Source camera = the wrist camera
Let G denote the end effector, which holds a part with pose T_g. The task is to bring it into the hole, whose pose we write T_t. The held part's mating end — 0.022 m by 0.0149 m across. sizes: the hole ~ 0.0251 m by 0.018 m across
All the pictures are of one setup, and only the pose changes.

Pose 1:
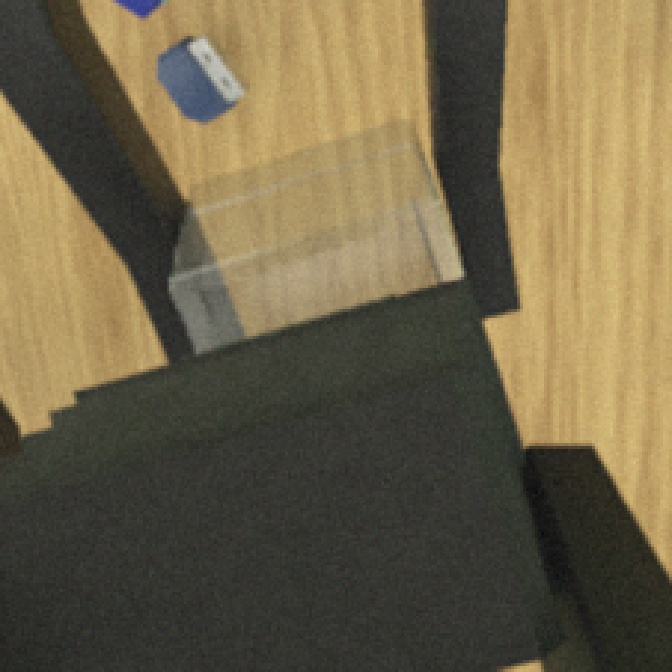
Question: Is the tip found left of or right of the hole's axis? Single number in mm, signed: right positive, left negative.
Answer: -2
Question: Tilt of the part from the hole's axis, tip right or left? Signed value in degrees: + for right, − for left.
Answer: 9
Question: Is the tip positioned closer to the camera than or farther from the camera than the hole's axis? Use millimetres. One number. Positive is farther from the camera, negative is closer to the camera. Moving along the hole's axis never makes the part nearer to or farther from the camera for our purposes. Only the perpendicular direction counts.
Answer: -1

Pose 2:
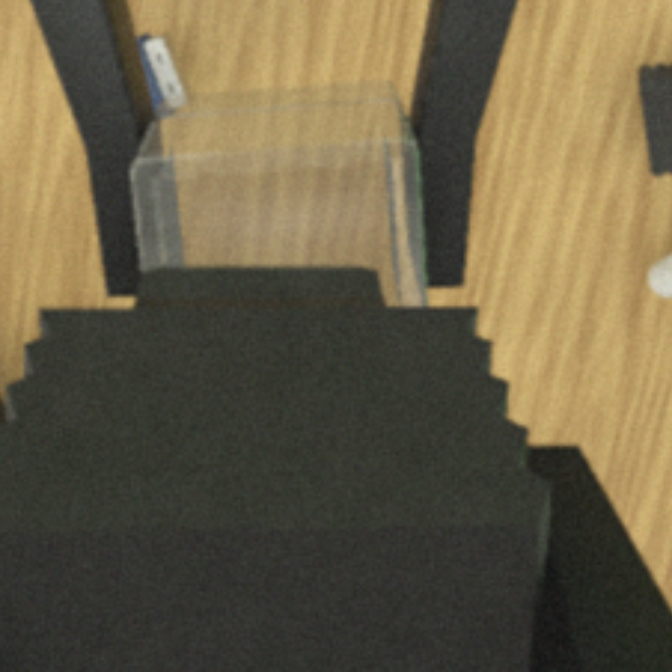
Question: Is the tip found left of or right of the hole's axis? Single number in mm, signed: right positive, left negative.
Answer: -2
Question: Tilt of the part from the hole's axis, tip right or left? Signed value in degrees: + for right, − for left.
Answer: -2
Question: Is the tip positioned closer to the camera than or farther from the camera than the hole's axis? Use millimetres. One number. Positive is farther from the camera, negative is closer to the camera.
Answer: 3

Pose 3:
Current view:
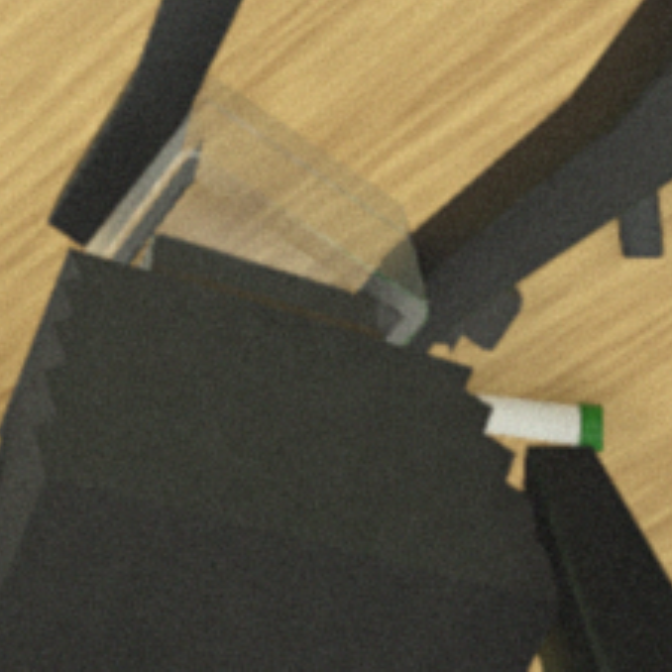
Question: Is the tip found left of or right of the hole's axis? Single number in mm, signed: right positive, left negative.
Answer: -1
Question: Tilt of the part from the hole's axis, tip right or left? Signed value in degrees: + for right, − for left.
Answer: -7
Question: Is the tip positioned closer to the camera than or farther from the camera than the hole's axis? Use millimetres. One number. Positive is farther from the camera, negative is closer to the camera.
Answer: -2

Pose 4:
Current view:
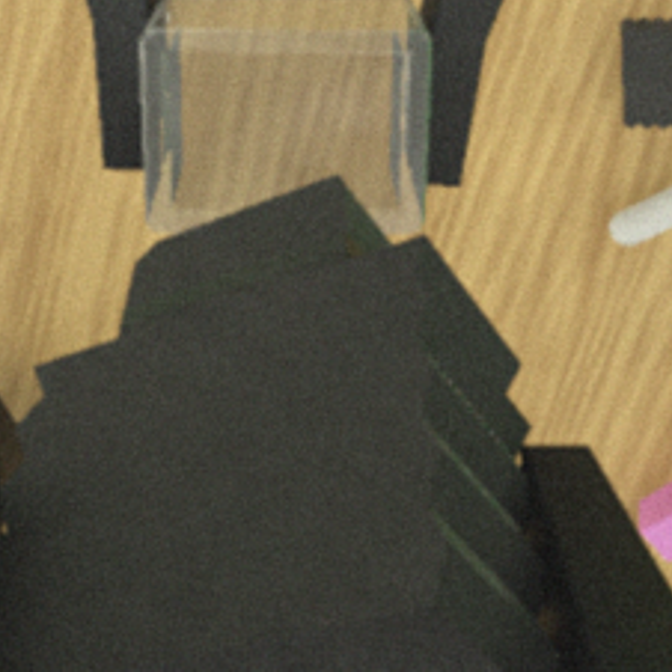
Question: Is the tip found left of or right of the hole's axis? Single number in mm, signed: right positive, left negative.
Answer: 0
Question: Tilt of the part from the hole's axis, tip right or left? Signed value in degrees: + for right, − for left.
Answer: 3
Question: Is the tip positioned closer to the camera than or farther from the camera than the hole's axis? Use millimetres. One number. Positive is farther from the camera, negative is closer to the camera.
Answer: 5

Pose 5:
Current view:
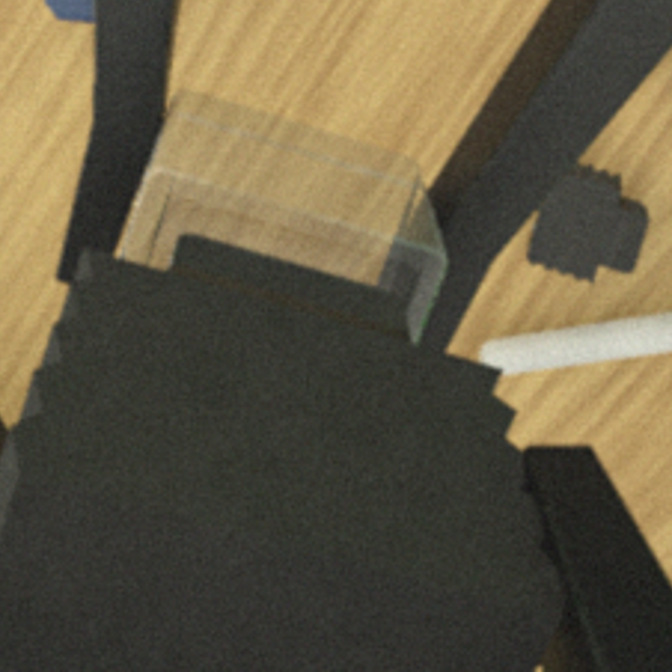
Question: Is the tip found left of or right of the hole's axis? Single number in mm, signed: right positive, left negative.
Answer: 0
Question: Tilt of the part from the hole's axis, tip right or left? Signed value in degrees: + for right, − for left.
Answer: 0
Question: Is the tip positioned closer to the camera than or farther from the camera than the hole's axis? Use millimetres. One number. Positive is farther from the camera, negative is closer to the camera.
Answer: 0

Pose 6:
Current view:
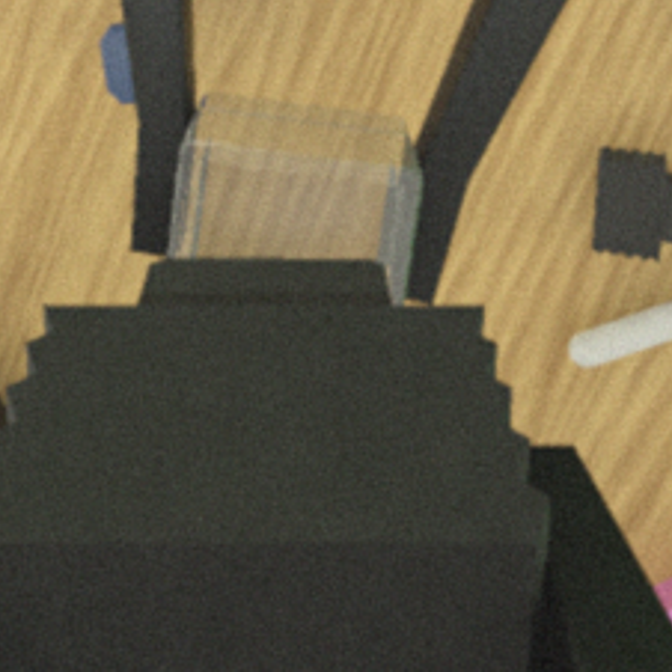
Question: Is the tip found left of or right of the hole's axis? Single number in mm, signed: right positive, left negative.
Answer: -2
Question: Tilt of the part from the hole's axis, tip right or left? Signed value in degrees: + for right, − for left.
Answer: -2
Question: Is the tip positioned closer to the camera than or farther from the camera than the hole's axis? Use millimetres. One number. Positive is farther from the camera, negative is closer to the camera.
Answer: -5

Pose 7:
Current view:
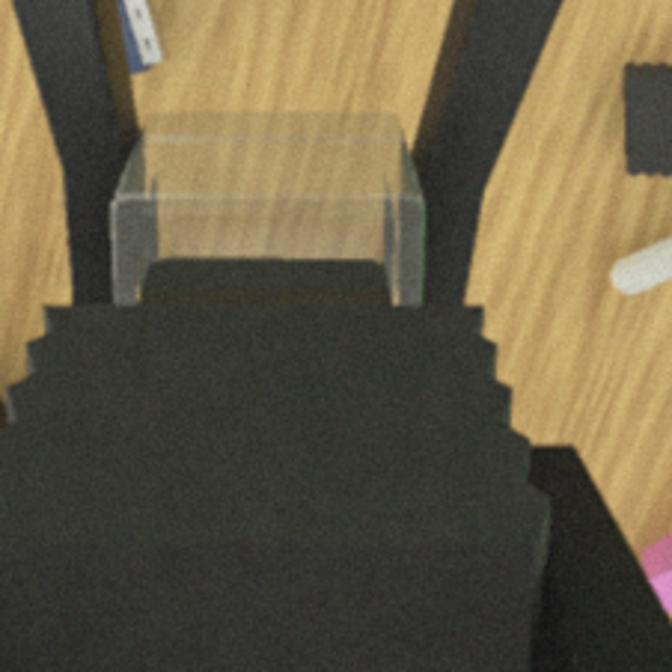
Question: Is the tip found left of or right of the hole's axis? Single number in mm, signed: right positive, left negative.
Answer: 0
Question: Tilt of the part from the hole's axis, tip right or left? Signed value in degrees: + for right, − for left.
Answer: 0
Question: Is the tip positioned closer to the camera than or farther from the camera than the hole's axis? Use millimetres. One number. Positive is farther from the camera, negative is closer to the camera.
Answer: 0
